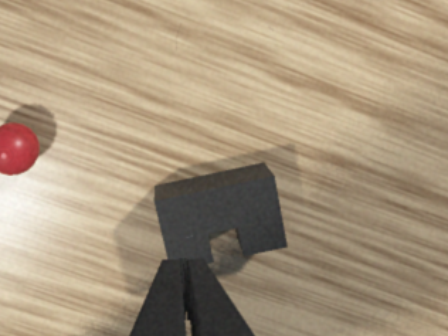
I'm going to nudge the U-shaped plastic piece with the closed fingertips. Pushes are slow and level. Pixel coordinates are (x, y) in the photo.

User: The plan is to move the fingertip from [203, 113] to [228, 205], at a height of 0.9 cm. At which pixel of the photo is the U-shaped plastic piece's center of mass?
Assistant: [218, 212]

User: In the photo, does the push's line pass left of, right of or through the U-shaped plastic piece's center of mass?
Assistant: Right of it

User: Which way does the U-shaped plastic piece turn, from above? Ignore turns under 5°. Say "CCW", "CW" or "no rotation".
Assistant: CW
